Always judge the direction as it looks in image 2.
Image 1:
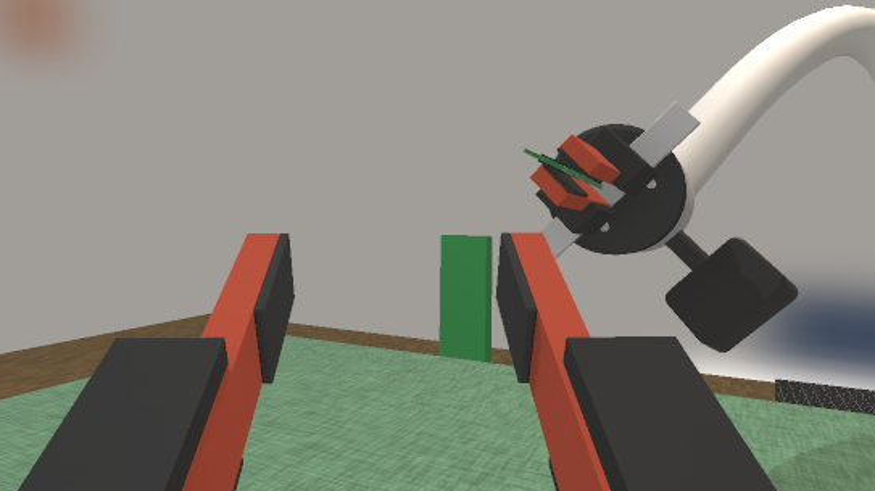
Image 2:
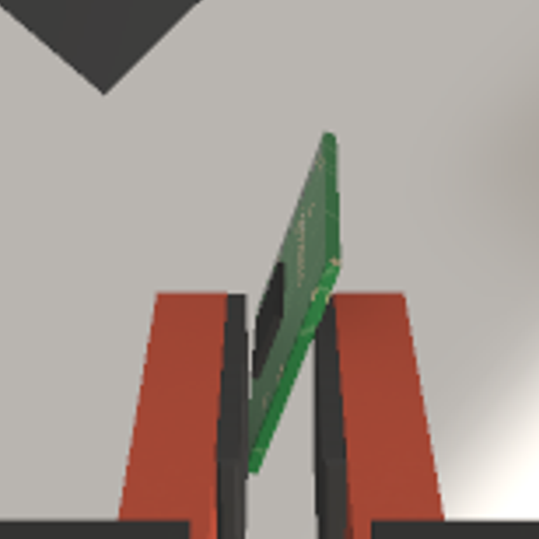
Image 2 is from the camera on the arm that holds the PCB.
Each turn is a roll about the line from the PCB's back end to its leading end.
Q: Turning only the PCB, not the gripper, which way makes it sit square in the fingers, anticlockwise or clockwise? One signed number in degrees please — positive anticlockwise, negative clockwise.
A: +19
